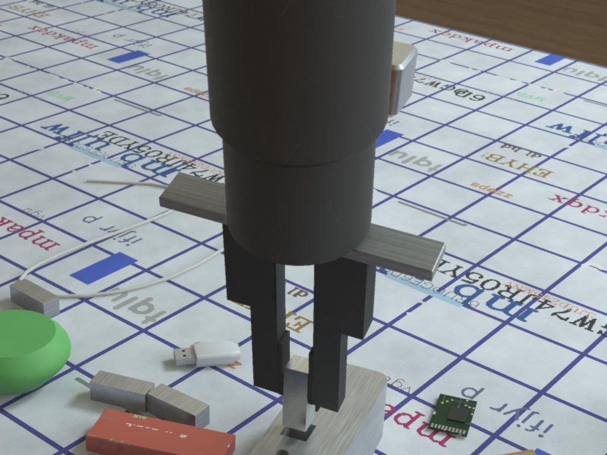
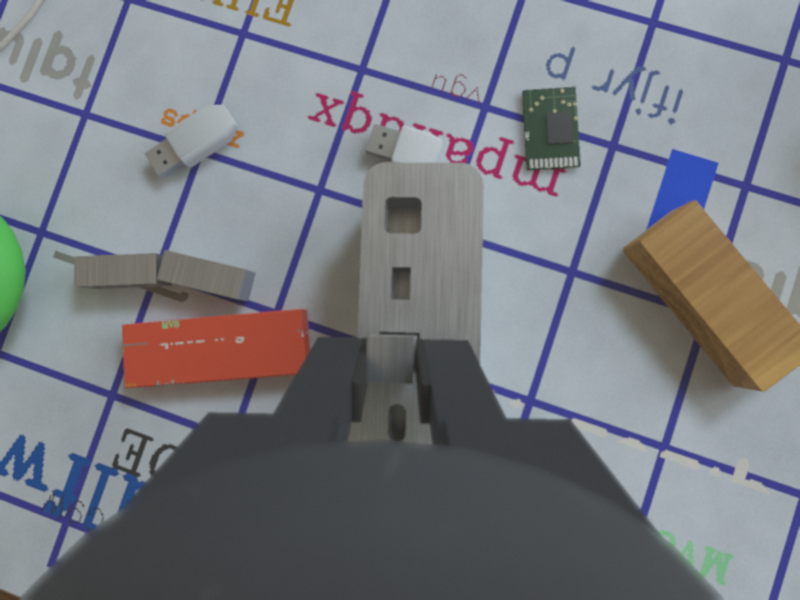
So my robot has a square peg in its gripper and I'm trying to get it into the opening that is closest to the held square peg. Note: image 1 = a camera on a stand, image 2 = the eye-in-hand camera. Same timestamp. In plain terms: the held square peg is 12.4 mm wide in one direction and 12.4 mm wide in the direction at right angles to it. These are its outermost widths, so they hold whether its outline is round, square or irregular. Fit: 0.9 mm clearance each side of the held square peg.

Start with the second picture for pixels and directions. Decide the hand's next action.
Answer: It's lined up and straight, so push it straight in.
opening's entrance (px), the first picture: (298, 430)
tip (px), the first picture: (298, 421)
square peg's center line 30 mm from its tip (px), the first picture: (300, 371)
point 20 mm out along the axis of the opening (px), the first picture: (299, 397)
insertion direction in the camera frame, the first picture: [-0.04, 0.89, 0.45]
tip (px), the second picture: (398, 353)
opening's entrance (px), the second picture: (398, 352)
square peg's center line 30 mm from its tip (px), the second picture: (391, 358)
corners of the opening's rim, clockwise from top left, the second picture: (379, 331), (420, 332), (419, 374), (377, 372)
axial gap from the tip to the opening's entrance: 5 mm
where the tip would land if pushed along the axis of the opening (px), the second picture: (398, 353)
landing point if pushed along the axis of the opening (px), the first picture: (298, 430)
